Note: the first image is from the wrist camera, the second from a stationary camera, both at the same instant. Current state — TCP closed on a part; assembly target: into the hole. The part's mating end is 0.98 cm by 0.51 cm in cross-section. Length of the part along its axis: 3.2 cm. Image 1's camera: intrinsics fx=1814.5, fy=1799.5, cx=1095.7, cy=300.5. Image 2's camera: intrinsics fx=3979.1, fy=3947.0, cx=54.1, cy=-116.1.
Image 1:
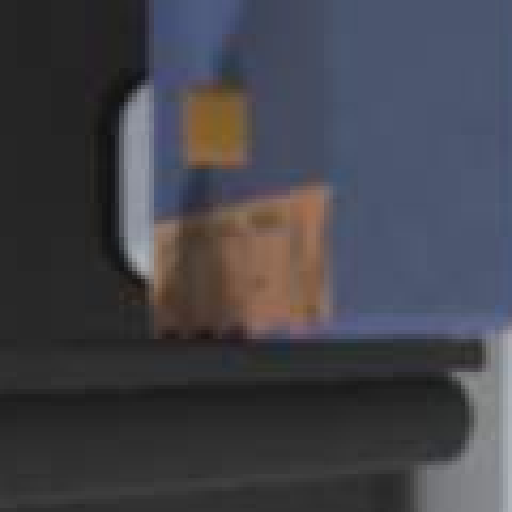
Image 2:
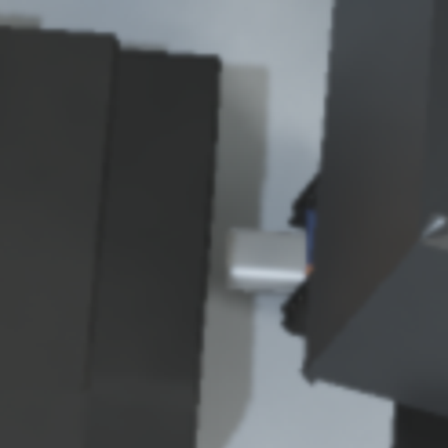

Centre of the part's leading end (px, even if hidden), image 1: (184, 184)
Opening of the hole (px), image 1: (177, 176)
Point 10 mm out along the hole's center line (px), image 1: (238, 157)
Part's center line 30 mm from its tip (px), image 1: (423, 113)
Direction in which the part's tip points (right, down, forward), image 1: [-0.64, 0.03, 0.77]
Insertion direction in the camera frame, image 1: [-0.64, 0.03, 0.77]
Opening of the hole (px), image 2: (209, 254)
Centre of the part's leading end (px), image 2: (226, 258)
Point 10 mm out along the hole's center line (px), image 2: (276, 259)
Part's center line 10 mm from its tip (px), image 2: (293, 262)
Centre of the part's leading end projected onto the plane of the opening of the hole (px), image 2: (209, 257)
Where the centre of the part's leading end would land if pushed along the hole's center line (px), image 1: (169, 188)
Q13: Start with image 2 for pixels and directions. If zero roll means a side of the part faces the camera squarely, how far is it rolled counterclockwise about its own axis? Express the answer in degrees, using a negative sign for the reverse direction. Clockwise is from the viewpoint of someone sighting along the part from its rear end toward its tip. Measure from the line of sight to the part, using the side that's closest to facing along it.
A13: -32
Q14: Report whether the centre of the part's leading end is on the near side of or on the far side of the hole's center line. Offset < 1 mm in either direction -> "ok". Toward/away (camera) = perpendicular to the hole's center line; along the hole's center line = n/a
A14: ok
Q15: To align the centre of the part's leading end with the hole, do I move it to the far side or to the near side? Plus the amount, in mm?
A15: Far side, 1 mm
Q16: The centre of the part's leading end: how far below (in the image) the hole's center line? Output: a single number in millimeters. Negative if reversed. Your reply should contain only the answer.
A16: 0
